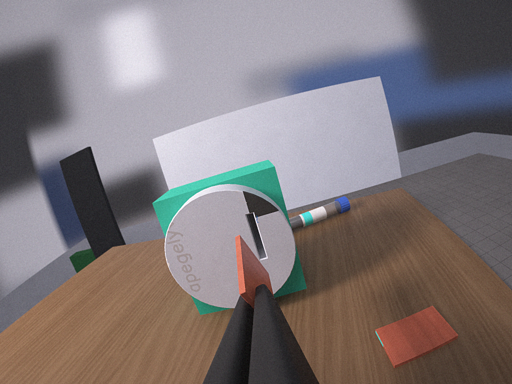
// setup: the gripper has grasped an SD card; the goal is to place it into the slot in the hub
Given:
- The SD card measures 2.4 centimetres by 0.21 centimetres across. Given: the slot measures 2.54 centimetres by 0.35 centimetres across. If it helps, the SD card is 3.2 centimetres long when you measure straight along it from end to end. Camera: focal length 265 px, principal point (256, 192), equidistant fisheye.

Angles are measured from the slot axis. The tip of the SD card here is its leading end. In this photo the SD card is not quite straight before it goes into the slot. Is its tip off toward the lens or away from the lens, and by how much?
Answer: Toward the lens, 11°
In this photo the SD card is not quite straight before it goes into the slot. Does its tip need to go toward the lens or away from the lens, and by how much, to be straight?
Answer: Away from the lens, 11°
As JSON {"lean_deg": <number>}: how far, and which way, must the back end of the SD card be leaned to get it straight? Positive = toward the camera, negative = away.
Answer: {"lean_deg": 11}
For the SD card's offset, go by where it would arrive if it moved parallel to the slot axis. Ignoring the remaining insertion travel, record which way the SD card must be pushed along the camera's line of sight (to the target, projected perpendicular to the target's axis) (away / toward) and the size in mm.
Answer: Away, 2.0 mm
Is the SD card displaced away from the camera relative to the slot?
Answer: No
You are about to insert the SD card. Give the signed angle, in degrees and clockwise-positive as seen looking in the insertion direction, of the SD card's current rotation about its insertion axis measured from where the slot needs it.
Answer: -14°
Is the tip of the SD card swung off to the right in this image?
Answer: No.
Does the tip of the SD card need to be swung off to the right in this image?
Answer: Yes.
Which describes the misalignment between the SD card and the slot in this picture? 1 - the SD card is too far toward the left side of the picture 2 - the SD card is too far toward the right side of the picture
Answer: 1
